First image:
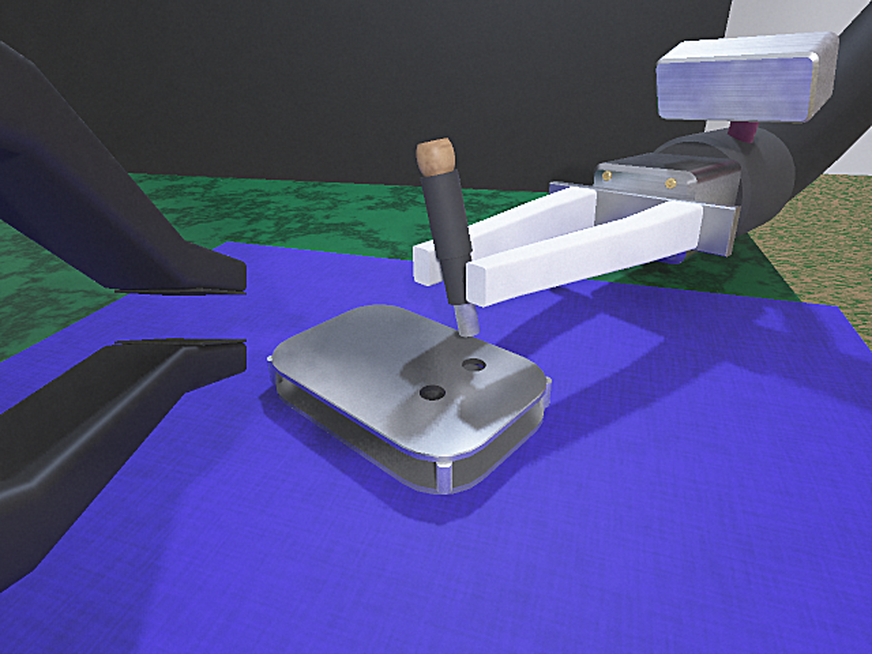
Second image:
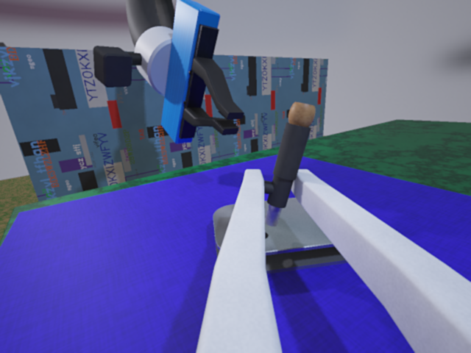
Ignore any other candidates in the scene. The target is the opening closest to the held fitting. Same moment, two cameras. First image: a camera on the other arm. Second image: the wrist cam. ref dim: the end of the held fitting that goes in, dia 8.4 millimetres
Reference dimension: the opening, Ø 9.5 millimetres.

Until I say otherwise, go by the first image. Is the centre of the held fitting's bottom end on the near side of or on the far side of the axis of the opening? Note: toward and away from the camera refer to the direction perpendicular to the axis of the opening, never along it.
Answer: far side
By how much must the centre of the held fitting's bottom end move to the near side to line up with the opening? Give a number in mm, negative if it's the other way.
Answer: 6
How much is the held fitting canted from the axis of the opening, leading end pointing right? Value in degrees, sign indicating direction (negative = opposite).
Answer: 12
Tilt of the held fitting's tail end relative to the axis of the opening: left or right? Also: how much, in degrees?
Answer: left, 12 degrees
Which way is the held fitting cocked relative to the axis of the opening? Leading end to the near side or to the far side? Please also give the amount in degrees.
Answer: near side, 10 degrees
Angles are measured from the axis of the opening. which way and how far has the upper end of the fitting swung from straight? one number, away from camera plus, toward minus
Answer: +10°
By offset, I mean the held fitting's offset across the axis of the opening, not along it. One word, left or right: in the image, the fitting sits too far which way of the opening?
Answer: left
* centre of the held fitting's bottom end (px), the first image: (469, 333)
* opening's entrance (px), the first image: (473, 364)
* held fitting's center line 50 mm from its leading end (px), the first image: (445, 207)
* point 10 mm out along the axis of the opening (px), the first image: (474, 342)
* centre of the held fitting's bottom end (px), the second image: (270, 223)
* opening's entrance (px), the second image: (261, 235)
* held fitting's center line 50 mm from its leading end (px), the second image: (292, 146)
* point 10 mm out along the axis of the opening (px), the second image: (260, 222)
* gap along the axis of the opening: 11 mm
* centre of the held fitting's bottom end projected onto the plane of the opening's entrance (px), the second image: (270, 237)
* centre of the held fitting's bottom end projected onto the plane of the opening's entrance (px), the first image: (469, 356)
